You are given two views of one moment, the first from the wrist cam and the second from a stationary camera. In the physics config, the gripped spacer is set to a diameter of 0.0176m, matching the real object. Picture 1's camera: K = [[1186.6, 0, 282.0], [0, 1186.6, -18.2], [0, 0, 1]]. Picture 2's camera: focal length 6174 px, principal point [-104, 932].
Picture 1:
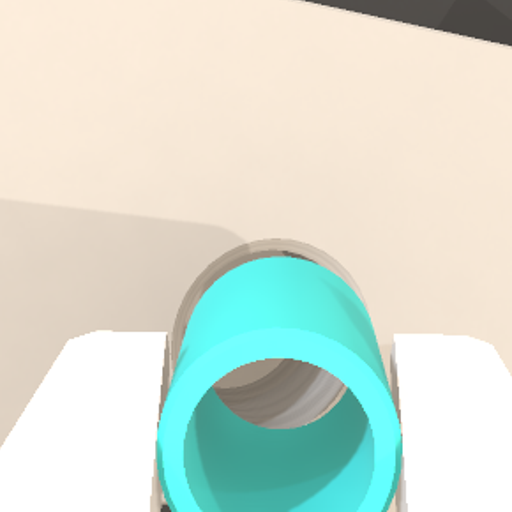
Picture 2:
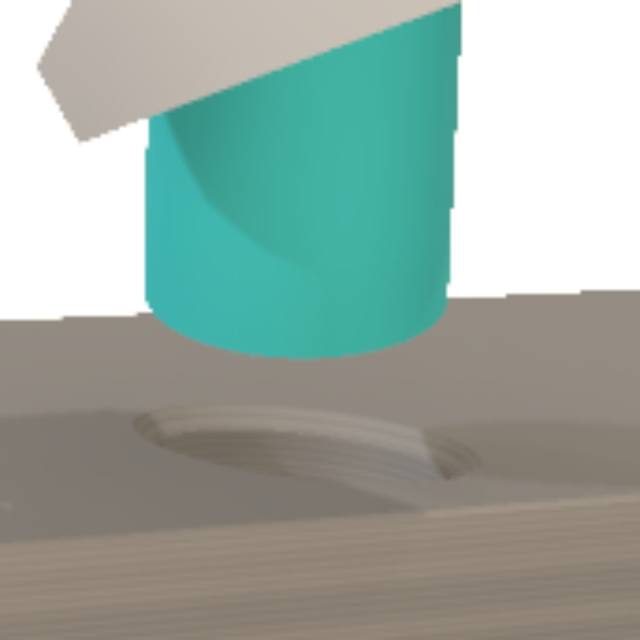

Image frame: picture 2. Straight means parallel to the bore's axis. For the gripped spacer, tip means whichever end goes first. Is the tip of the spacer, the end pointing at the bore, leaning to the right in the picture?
Yes

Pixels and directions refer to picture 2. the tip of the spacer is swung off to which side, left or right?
right

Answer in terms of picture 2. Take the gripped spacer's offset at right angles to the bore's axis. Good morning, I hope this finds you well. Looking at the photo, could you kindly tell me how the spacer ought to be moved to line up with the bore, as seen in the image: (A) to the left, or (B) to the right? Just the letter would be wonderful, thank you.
B

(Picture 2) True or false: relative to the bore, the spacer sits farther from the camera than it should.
False

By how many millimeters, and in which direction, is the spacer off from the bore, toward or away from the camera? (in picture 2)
0.8 mm toward the camera

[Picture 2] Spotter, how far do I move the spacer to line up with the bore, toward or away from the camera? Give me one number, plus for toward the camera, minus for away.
-0.8 mm

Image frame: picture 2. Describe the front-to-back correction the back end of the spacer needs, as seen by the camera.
Leaning away from the camera

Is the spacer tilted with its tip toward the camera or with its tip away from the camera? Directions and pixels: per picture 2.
It's tilted 15° with its tip away from the camera.

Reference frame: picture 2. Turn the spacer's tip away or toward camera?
toward
